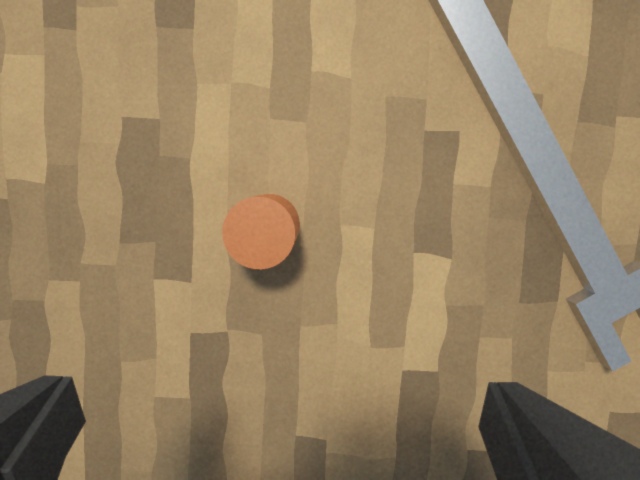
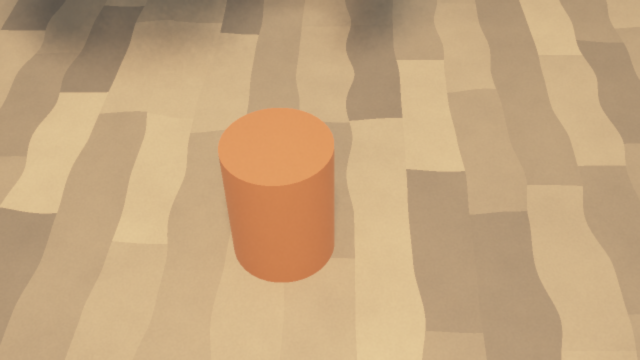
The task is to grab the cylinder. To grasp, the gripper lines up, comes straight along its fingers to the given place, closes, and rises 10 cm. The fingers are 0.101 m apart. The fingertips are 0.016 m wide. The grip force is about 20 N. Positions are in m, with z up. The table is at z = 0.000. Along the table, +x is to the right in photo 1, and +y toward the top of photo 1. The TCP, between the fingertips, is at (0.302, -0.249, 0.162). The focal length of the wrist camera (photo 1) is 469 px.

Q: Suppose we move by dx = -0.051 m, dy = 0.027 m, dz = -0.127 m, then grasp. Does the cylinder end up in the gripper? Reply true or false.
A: true
